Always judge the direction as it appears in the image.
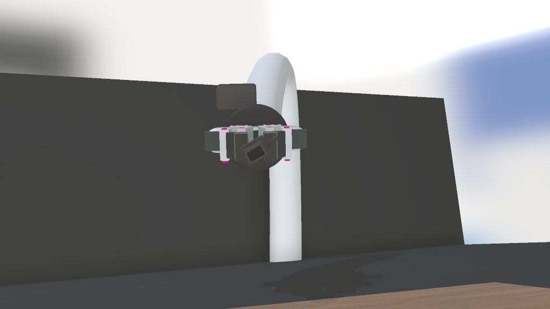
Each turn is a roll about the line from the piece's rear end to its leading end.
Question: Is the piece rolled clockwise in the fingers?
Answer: no
